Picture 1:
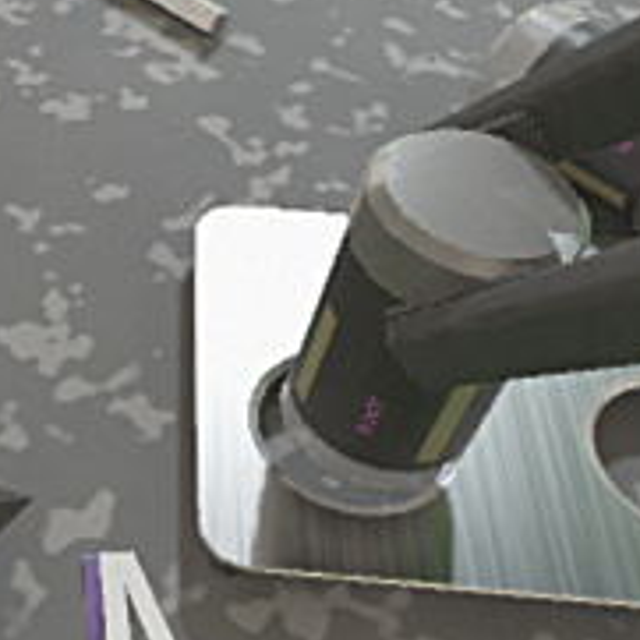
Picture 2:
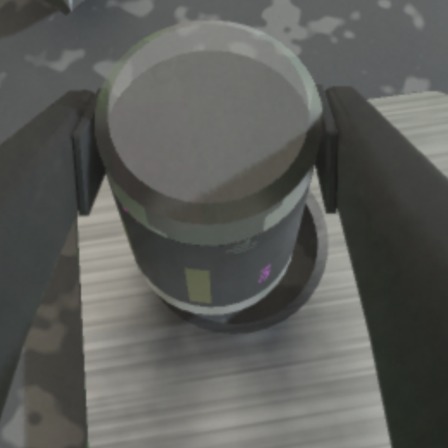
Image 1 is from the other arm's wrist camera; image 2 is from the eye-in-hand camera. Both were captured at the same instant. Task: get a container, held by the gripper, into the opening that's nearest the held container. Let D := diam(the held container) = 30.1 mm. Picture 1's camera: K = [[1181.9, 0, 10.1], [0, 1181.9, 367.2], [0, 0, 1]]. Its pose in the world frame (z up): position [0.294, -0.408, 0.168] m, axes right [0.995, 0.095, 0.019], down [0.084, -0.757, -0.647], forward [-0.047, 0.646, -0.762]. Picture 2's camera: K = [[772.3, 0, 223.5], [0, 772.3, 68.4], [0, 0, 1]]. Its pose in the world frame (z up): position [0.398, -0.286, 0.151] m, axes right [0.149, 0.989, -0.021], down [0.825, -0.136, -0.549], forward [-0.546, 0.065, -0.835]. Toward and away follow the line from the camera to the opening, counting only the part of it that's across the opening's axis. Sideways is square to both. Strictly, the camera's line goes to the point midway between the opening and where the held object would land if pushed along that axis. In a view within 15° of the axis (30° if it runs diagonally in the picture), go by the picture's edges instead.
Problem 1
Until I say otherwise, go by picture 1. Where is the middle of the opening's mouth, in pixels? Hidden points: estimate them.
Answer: (352,425)
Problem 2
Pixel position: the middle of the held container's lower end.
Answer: (367,425)
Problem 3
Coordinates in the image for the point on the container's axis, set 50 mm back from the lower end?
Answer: (479,196)
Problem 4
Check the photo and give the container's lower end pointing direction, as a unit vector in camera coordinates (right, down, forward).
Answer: [-0.07, 0.65, 0.75]
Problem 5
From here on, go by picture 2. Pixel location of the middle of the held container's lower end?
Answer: (213,234)
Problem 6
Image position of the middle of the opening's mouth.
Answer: (234,238)
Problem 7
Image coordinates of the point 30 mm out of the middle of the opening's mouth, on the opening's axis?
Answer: (232,169)
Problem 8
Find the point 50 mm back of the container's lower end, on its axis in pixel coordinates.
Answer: (208,111)
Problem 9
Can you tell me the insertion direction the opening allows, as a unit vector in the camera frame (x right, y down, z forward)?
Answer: [0.02, 0.55, 0.84]
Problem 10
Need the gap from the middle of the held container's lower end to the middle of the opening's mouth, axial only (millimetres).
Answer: 5.5 mm
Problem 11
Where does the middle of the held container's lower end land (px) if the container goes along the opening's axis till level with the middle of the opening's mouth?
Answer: (213,245)
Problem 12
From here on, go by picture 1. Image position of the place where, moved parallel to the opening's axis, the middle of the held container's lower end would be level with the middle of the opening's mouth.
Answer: (359,445)
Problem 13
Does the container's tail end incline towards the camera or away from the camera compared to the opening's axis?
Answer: away
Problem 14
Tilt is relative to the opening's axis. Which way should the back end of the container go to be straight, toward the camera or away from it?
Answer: Toward the camera, by 2°.
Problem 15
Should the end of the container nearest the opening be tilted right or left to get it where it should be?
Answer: right
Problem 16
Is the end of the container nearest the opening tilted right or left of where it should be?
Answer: left
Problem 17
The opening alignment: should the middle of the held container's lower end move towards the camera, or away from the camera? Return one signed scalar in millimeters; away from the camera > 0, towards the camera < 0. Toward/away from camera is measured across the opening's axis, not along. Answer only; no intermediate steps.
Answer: 3.5
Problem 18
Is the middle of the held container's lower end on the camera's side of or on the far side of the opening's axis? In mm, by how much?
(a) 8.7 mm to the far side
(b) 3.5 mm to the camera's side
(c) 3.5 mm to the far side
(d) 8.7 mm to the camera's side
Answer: b
